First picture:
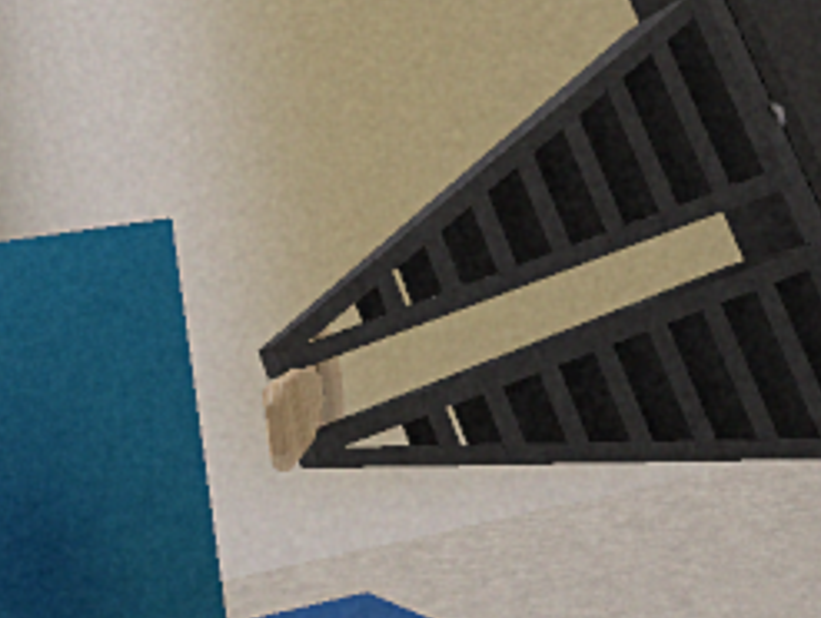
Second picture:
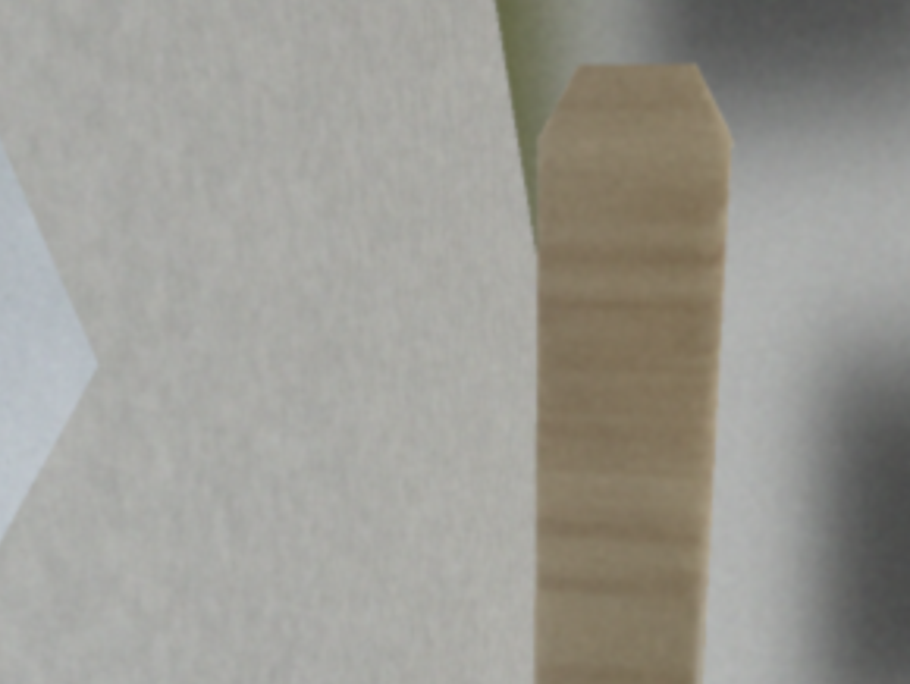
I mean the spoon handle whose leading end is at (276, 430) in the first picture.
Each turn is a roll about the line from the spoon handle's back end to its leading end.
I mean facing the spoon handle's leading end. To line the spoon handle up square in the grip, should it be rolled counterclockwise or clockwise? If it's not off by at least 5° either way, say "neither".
counterclockwise
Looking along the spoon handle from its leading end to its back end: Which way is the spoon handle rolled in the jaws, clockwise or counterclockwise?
clockwise
